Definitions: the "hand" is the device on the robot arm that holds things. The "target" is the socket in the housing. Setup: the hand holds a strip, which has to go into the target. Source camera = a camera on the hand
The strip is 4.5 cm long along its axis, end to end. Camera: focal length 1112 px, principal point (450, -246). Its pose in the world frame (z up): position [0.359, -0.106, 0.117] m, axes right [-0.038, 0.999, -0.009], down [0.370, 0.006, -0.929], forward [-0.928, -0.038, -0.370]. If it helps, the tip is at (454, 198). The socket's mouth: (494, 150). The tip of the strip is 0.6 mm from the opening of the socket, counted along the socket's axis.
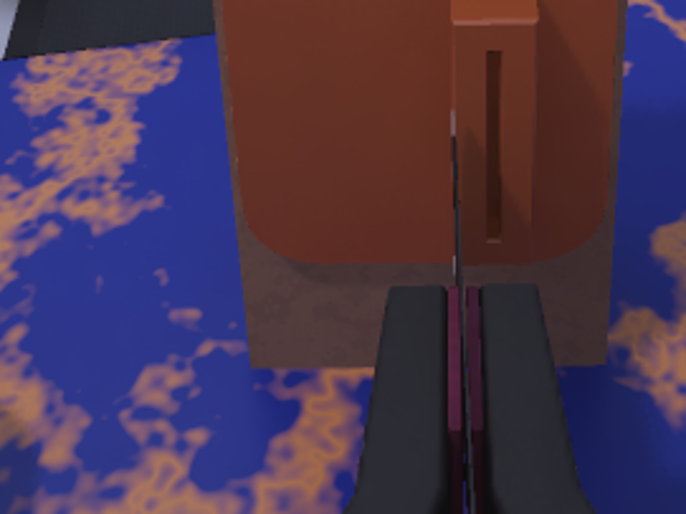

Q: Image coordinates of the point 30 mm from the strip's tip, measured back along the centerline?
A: (466, 443)
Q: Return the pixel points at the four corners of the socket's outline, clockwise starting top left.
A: (488, 52), (501, 52), (499, 241), (487, 241)
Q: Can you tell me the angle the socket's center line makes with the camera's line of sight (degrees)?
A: 41°
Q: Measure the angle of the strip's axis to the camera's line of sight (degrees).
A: 46°
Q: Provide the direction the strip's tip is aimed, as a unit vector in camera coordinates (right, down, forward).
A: [-0.03, -0.40, 0.91]
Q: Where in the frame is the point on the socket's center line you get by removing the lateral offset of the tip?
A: (494, 154)
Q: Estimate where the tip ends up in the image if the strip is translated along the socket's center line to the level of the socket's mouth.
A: (454, 195)
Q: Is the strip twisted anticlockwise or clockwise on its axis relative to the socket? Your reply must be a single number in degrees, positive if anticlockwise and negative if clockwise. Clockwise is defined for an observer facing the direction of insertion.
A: 1
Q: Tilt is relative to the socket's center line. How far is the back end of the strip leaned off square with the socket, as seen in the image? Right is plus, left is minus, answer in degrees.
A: 2°
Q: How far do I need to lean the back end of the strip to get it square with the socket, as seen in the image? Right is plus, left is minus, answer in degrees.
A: -2°
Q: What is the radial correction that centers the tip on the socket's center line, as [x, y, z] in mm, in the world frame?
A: [-0.2, 4.7, 6.6]
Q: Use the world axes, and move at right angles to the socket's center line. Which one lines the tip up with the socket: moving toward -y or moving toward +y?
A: +y
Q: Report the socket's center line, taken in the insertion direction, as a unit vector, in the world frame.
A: [-1.00, -0.04, 0.00]
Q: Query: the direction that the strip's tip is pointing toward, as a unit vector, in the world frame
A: [-1.00, -0.07, 0.04]
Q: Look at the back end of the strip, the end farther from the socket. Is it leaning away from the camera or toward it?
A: Away
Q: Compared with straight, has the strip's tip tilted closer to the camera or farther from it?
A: Closer to the camera.
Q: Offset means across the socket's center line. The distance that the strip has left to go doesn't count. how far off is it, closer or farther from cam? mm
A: farther, 6.5 mm
